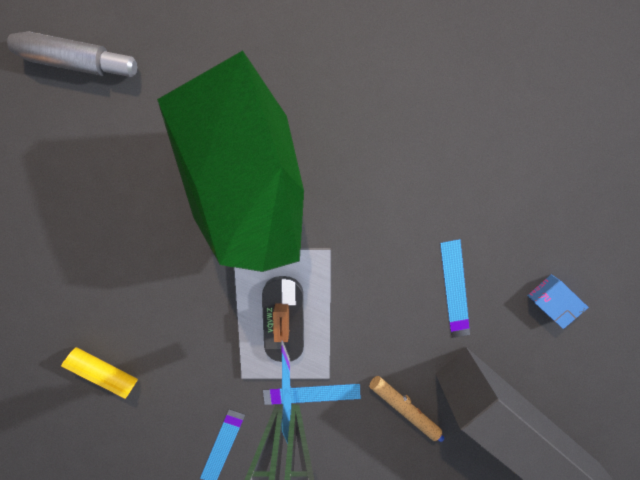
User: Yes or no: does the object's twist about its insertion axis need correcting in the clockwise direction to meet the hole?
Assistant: Yes

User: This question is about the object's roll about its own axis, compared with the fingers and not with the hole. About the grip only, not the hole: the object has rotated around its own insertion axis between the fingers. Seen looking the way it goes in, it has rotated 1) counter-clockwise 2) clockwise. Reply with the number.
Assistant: 1

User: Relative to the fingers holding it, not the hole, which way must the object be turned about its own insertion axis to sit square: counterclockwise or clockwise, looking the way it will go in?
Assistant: Clockwise

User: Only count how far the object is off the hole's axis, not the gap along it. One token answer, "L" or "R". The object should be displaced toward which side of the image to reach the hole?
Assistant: L

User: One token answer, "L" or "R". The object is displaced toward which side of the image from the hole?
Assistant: R

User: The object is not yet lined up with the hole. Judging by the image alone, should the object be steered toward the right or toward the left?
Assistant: Toward the left

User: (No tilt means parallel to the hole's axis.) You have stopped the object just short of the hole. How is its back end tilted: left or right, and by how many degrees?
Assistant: Right, 5°
